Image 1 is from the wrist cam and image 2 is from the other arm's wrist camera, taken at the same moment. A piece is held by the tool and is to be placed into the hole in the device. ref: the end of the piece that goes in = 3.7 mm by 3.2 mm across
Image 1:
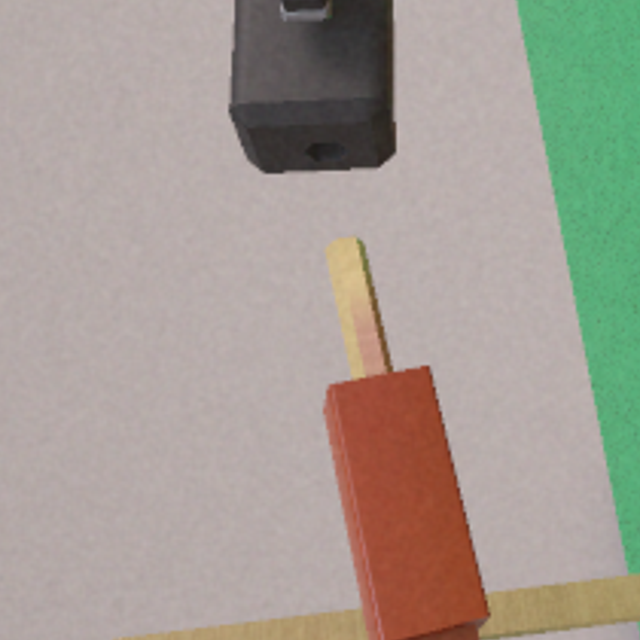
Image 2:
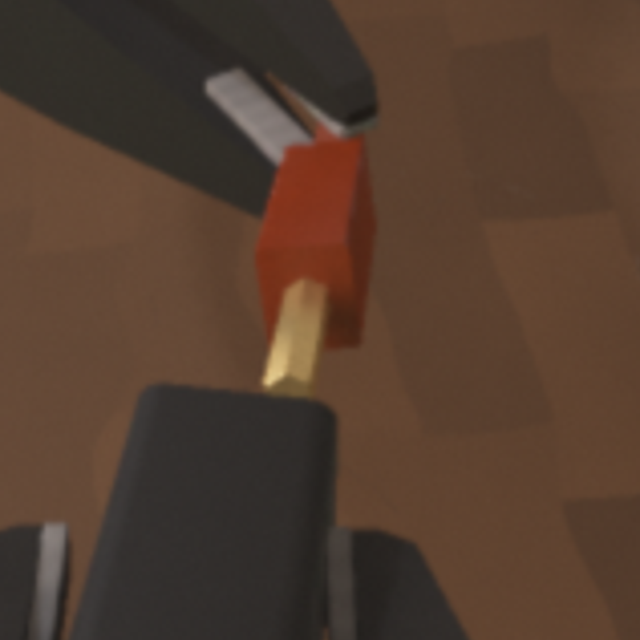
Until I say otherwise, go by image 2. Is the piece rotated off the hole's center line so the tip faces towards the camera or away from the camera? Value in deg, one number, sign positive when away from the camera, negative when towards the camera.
-12

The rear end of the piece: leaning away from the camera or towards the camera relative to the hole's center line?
Away

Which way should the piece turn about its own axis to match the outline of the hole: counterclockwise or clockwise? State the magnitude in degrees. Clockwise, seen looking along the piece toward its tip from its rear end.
10 degrees counterclockwise

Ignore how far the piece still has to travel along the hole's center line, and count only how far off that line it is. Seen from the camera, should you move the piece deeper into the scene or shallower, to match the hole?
Shallower

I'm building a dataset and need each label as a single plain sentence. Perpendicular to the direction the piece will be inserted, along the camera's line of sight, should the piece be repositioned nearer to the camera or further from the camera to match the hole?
It should be repositioned nearer to the camera.
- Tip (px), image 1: (344, 244)
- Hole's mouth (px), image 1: (327, 152)
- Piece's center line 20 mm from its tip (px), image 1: (390, 453)
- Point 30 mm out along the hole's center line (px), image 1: (322, 470)
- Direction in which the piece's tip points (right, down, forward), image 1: [-0.27, -0.85, 0.45]
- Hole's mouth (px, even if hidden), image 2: (252, 473)
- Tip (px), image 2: (288, 395)
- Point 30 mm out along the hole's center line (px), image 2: (304, 198)
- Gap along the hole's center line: 9.1 mm
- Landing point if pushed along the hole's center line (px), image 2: (271, 493)
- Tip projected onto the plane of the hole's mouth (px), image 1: (344, 157)

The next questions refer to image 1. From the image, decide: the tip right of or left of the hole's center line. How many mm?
1.7 mm right

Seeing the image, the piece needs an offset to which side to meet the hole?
The left

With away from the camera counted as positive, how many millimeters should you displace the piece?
-1.1 mm
